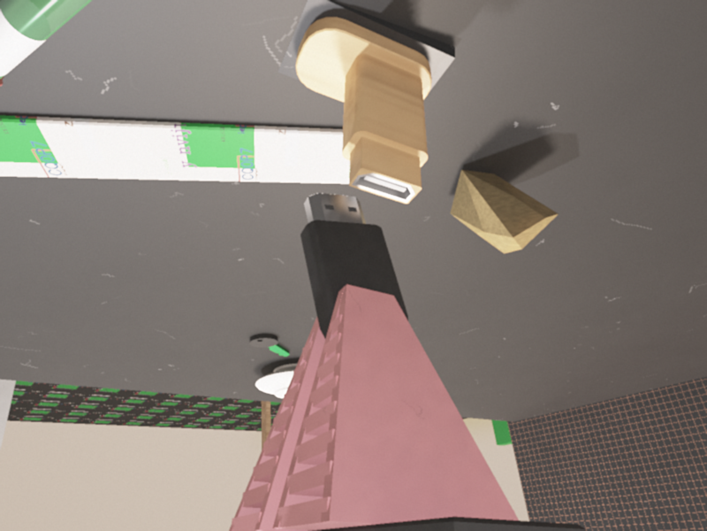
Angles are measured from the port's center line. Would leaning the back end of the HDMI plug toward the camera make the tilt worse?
No

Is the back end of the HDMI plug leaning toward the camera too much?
No

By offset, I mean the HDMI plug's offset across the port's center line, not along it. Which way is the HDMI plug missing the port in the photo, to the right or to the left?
It's missing it to the left.

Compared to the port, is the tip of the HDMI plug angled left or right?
Left.
